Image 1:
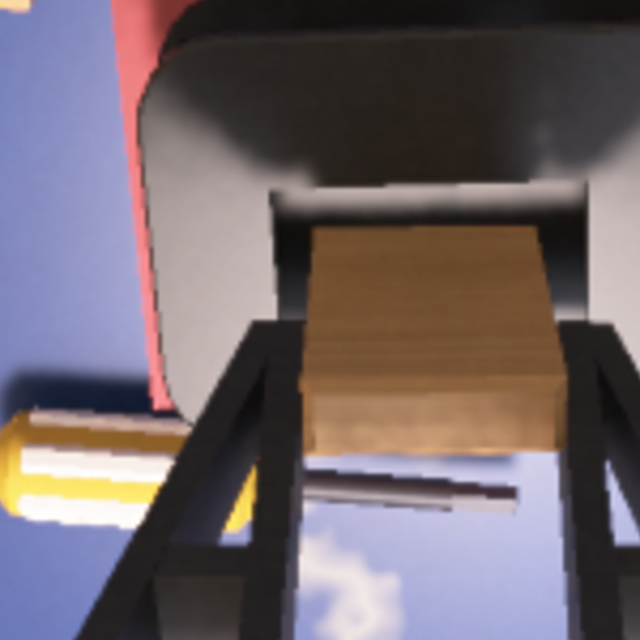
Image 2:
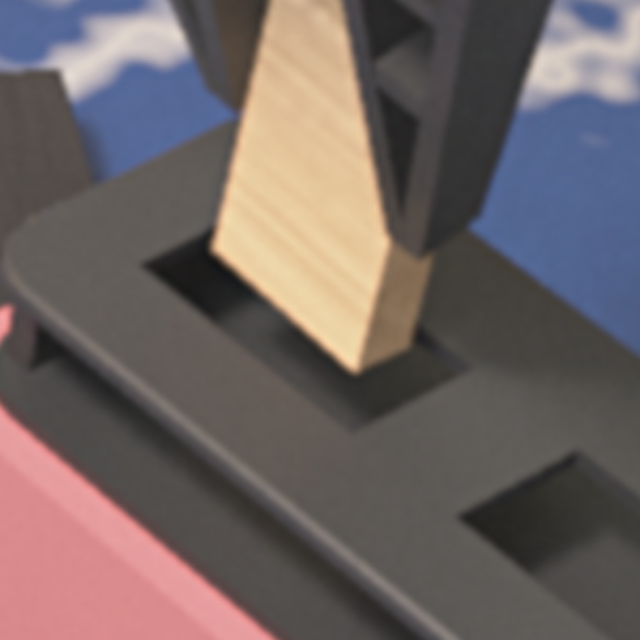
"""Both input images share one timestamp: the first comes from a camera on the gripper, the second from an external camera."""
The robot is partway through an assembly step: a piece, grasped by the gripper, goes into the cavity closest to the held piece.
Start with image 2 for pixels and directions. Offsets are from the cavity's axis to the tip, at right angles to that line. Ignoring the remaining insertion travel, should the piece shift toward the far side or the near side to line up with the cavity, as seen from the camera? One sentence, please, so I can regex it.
It should shift toward the near side.

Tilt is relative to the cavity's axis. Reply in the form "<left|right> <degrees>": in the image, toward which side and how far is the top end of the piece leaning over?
right 3

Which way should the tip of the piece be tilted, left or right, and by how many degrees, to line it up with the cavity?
Right, 3 degrees

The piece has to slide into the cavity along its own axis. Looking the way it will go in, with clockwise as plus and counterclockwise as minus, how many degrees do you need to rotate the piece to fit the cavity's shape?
-2°

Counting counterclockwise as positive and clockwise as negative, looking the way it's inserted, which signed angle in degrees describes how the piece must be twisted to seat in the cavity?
2°
